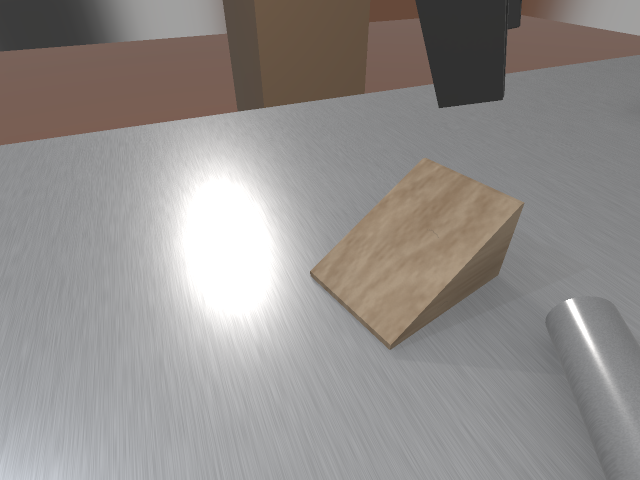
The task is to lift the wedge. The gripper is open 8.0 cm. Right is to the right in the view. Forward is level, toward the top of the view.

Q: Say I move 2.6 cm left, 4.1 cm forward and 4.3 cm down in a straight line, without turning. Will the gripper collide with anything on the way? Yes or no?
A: No
